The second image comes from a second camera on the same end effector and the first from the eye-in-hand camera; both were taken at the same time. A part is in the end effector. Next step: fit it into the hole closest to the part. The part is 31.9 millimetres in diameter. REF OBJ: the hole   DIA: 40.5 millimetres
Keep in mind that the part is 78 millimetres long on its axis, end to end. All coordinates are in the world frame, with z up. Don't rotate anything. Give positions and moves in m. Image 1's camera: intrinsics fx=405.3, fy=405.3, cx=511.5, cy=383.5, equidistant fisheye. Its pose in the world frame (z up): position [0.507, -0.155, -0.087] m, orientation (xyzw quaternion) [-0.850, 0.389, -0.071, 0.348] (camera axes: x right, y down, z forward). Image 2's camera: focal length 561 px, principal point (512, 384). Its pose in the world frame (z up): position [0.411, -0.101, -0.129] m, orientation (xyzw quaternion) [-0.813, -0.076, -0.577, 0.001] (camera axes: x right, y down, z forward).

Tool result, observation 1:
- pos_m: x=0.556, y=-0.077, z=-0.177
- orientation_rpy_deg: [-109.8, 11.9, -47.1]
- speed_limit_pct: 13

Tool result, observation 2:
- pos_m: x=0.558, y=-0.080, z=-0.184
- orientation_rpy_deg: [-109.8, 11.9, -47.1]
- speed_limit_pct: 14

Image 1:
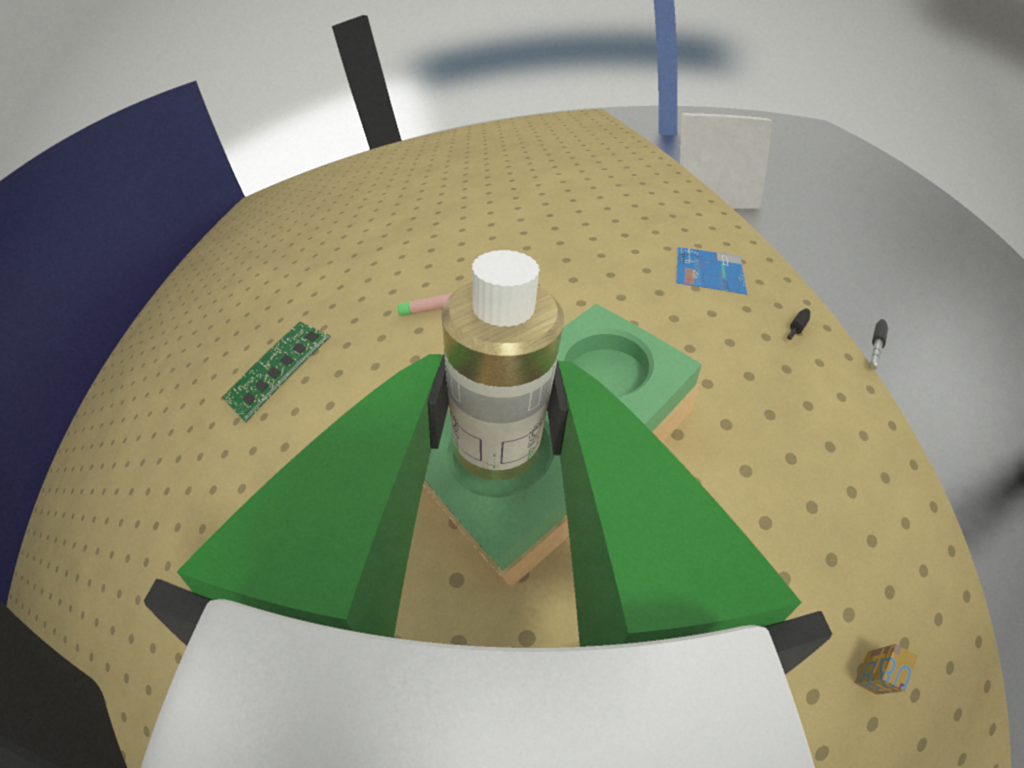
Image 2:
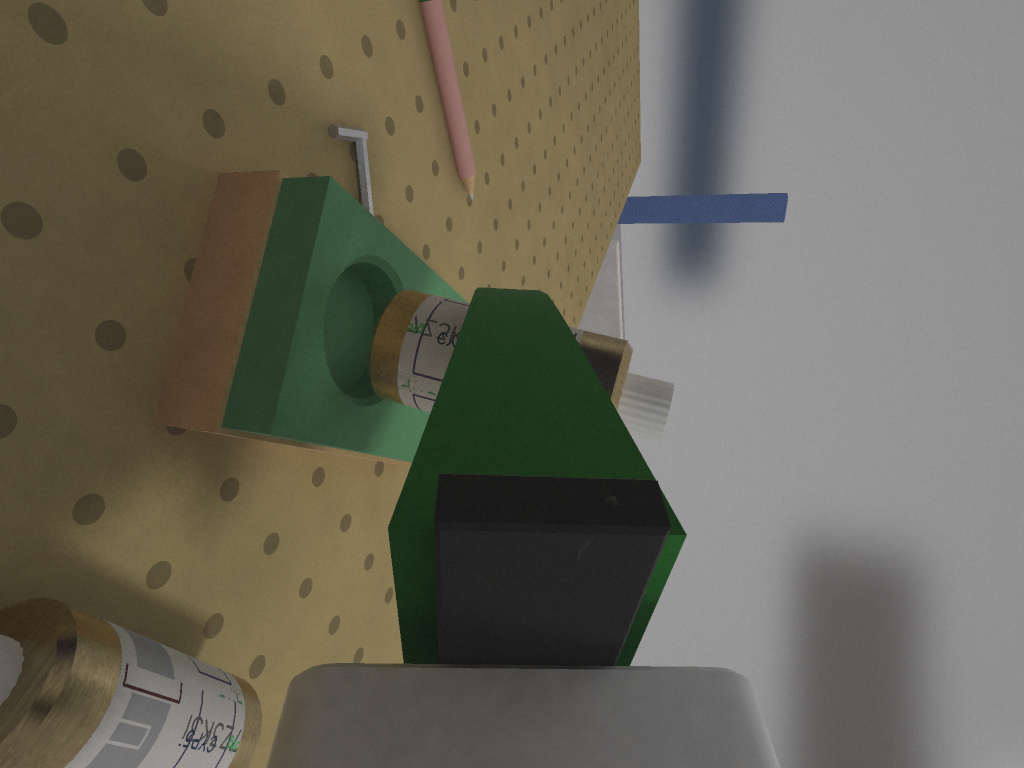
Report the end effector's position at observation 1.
x=0.556, y=-0.077, z=-0.177
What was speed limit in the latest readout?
14%
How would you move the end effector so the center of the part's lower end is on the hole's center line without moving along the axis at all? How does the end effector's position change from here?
x=0.004, y=0.004, z=0.000
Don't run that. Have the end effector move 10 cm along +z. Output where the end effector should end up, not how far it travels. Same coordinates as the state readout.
x=0.558, y=-0.080, z=-0.084
